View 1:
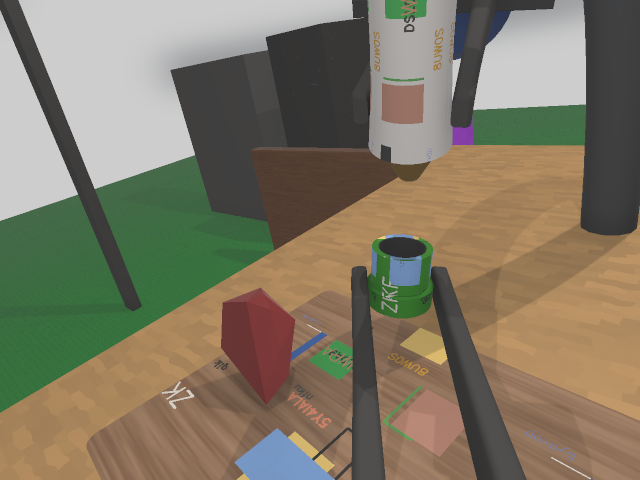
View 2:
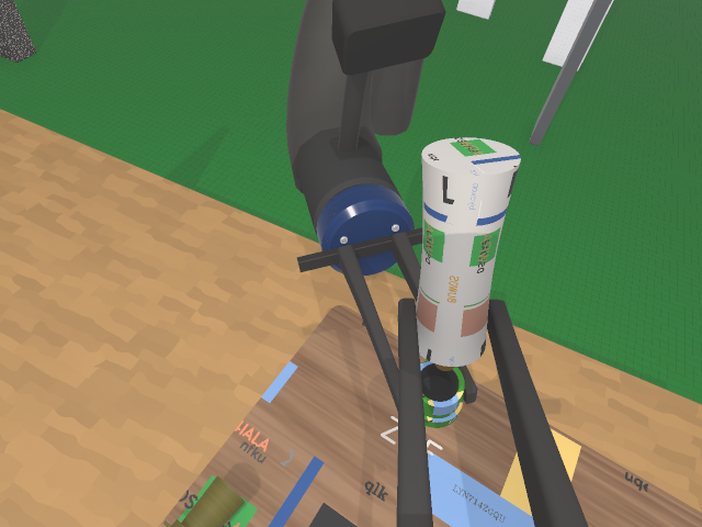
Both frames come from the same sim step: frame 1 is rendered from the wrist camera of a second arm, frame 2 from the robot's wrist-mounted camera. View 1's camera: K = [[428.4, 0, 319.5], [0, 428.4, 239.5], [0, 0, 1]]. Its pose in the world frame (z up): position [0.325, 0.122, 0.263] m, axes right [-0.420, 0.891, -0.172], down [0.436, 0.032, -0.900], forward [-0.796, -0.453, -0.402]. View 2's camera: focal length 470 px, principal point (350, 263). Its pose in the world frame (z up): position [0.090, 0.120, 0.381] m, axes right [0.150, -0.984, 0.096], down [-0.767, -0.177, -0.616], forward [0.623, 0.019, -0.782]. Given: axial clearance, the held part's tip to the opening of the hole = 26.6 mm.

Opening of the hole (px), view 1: (402, 246)
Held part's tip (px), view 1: (409, 175)
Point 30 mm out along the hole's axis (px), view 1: (408, 169)
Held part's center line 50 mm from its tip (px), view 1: (411, 26)
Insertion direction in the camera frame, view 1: [0.02, 0.90, 0.43]
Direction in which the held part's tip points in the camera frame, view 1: [0.13, 0.74, 0.66]
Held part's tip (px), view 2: (444, 363)
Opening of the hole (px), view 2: (438, 381)
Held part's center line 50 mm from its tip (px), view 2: (457, 259)
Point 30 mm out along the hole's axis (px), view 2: (445, 351)
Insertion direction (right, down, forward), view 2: [0.06, 0.60, 0.80]
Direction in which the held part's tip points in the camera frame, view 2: [0.03, 0.82, 0.58]
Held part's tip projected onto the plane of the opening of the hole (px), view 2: (438, 389)
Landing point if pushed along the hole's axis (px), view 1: (404, 242)
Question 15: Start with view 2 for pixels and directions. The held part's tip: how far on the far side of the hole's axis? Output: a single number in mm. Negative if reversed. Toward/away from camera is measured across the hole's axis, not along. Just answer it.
-4
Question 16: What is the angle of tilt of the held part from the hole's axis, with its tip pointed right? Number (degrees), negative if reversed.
4
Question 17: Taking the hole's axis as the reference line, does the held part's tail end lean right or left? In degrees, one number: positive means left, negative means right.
4
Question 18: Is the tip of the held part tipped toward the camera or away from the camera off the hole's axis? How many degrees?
Toward, 18°
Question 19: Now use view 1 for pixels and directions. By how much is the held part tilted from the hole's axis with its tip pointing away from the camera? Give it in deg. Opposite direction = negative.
18
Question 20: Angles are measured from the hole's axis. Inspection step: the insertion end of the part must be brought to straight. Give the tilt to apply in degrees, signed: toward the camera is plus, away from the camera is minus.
18°
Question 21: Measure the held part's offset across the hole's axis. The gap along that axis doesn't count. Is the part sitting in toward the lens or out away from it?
out
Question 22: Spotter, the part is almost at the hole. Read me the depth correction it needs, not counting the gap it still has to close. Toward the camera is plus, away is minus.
+4 mm
